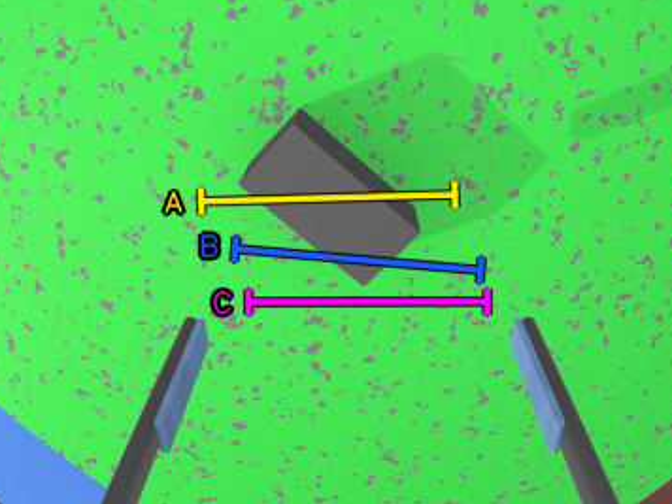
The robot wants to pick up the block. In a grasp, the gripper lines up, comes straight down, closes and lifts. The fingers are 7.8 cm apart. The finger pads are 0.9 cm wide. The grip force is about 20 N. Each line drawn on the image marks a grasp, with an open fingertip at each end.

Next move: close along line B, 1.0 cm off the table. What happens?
A finger catches its edge, and pushes it aside.
